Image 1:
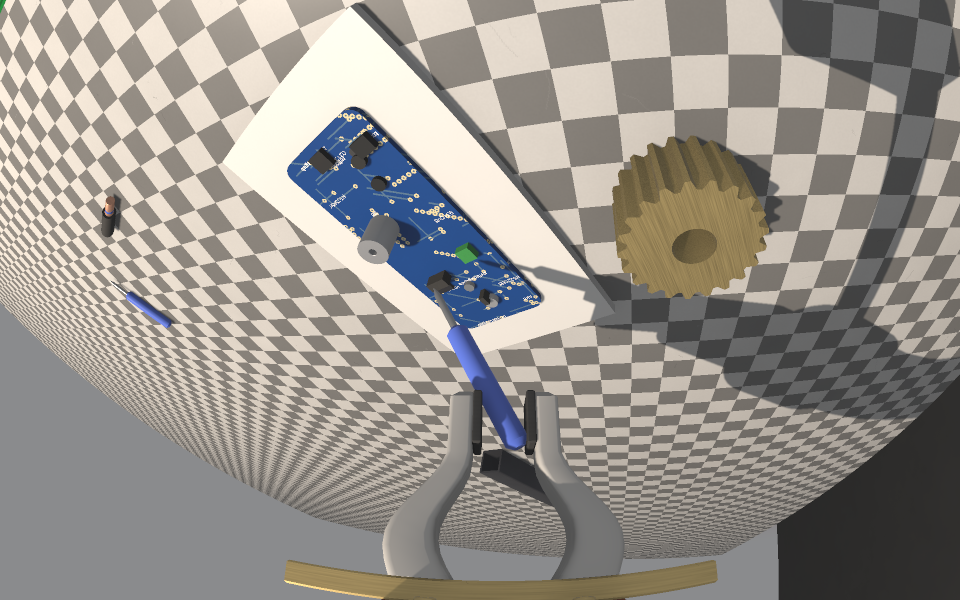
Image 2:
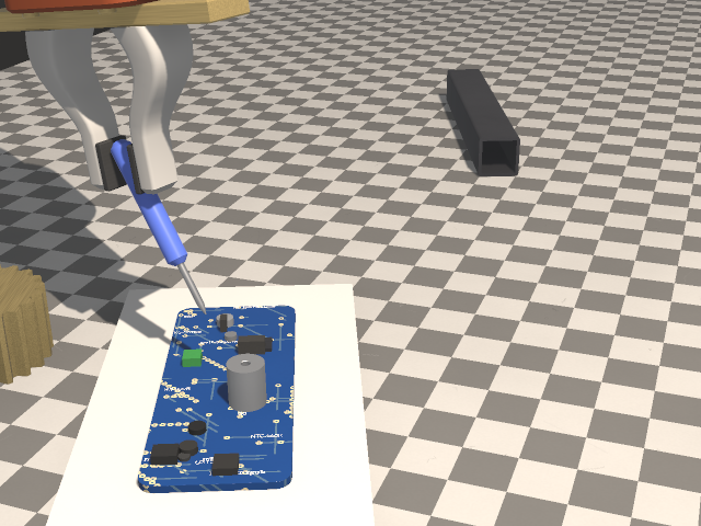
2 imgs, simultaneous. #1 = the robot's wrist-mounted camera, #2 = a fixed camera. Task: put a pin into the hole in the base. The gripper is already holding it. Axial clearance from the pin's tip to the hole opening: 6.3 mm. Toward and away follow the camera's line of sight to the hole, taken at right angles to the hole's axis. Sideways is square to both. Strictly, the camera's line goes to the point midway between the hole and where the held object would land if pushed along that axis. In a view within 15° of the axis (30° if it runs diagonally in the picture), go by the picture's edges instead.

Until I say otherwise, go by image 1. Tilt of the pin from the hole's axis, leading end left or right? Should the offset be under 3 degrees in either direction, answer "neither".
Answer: Left
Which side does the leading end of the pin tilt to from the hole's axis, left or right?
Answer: Left
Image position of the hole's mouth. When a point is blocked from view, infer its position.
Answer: (372, 252)
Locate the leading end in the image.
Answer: (434, 288)
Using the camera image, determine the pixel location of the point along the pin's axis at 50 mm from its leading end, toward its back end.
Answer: (502, 415)
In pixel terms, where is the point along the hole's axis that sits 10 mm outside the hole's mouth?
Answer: (363, 273)
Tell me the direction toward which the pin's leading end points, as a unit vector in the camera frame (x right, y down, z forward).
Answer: [-0.43, -0.72, 0.55]
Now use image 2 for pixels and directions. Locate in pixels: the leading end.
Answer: (206, 314)
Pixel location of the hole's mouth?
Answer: (245, 363)
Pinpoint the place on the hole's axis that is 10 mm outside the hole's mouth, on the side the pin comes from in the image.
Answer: (243, 333)
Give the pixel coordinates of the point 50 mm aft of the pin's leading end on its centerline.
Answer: (133, 171)
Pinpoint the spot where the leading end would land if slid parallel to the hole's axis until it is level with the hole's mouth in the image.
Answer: (207, 332)
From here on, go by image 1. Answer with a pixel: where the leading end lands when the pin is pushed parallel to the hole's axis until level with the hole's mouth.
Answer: (438, 274)
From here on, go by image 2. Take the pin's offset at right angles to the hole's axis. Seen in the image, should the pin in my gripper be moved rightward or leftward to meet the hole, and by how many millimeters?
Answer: Rightward, 10.9 mm
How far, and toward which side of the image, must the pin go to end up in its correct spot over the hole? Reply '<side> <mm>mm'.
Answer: right 10.9mm
